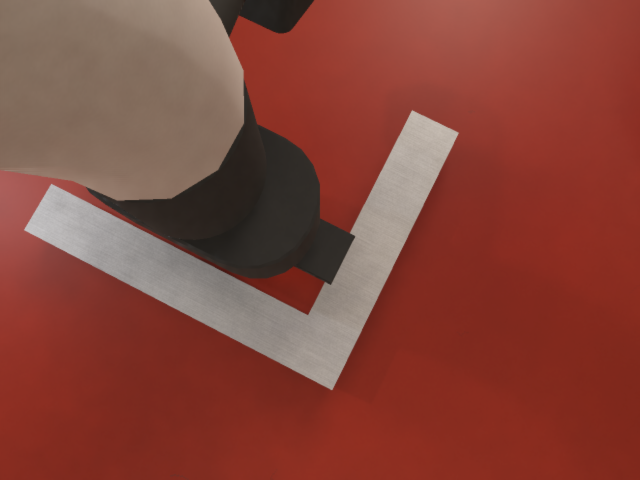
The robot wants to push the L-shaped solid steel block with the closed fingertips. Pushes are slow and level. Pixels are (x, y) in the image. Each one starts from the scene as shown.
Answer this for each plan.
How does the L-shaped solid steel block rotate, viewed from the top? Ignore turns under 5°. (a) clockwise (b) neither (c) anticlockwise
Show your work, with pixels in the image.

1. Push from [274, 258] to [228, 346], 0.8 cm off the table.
Center of mass: [271, 262]
The line of the push goes through the center of mass.
That leaves almost no lever to turn it.
Answer: b

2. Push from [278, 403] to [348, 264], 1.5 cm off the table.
Center of mass: [271, 262]
Looking along the push, its line passes 3.4 cm right of the center of mass.
Pushing on the right turns it counterclockwise.
Answer: c
